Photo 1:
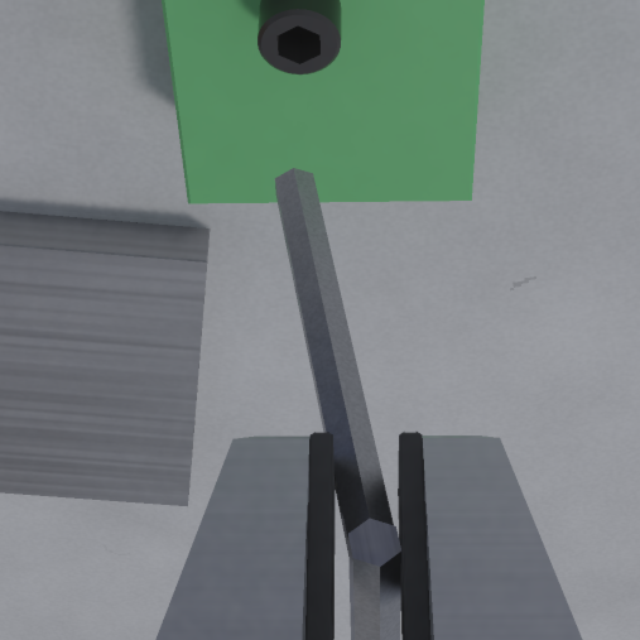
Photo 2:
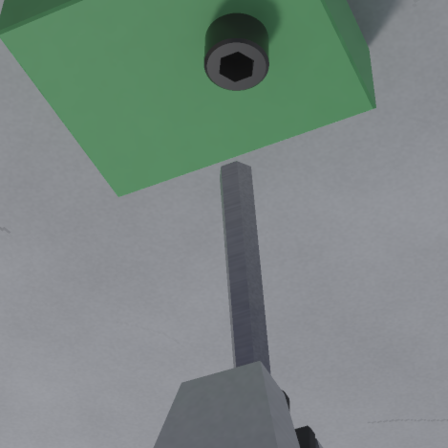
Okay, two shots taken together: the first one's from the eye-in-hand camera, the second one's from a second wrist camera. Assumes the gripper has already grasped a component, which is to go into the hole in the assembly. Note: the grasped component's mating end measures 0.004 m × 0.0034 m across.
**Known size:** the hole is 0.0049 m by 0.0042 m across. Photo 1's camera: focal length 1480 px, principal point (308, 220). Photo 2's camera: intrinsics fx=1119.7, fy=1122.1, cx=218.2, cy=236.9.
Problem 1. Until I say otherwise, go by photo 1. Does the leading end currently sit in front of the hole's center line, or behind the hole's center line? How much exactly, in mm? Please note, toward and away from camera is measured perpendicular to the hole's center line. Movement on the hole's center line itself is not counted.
0 mm
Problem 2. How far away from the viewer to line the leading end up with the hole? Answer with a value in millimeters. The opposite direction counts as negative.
0
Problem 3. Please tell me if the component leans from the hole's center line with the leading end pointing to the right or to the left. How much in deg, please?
10° left
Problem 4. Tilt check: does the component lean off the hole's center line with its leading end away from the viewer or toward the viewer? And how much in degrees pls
1° away
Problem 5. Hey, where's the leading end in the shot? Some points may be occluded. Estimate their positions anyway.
(294, 182)
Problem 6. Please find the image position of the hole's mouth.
(299, 45)
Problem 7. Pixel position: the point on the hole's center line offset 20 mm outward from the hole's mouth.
(293, 188)
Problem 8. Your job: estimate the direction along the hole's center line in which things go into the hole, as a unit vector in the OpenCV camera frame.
[0.02, -0.72, 0.70]
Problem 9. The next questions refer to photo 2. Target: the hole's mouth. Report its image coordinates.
(236, 66)
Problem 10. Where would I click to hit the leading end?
(235, 170)
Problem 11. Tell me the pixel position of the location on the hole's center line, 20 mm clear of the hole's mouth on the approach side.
(235, 174)
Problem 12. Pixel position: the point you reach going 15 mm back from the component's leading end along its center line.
(244, 280)
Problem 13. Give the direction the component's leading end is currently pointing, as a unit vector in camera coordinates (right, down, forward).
[-0.06, -0.81, 0.58]
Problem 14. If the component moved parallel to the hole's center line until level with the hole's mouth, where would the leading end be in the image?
(236, 66)
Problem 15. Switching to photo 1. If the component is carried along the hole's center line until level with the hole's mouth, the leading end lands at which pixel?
(299, 45)
